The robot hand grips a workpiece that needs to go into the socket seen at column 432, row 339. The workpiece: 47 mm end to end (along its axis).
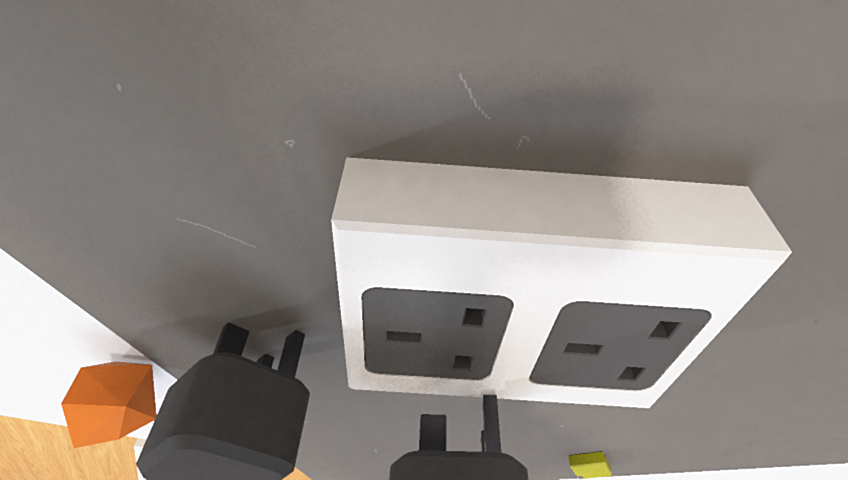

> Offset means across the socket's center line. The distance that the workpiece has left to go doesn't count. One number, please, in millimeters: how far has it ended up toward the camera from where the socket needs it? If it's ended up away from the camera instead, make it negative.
-38 mm
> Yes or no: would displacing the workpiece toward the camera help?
Yes
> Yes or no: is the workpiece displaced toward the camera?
No
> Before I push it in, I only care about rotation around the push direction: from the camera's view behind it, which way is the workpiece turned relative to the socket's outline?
Counterclockwise
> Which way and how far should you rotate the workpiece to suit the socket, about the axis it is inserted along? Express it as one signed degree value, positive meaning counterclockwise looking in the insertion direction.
-7°
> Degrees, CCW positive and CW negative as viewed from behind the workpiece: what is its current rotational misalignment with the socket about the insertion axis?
7°
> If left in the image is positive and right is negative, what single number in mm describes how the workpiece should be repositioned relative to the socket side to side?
+7 mm
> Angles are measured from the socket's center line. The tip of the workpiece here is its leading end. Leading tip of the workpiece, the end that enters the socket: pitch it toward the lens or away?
Toward the lens
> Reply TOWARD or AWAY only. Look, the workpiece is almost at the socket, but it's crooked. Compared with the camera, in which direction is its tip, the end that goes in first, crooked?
AWAY
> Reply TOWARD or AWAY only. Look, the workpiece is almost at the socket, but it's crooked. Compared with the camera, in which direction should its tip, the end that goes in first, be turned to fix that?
TOWARD
